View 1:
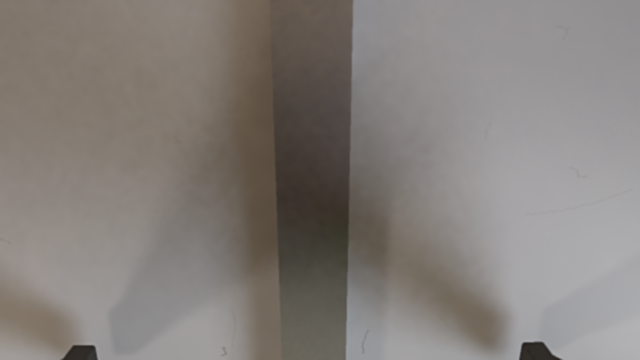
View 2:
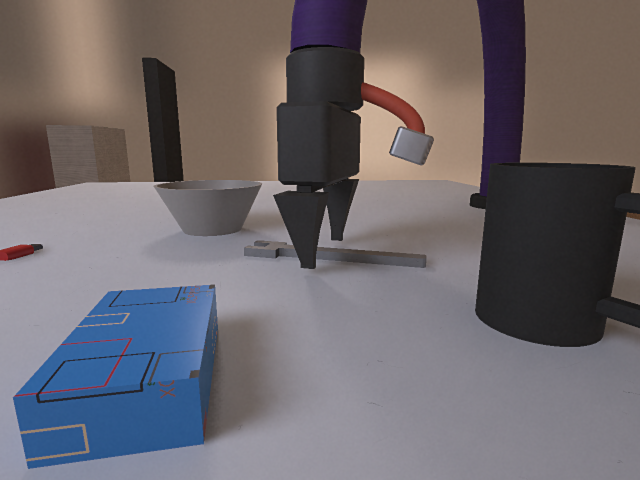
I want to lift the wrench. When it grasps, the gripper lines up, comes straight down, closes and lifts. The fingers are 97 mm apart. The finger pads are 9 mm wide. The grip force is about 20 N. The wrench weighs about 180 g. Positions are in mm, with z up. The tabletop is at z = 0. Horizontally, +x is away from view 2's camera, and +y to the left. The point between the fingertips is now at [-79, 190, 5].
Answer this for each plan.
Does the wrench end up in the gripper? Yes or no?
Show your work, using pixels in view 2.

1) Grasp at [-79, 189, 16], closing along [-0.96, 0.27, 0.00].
Open fingertips: [311, 254] and [337, 230]
Their height above the table: 16 mm
Way in: clear.
Between the pads: nothing. They close 8 mm short of it.
Answer: No
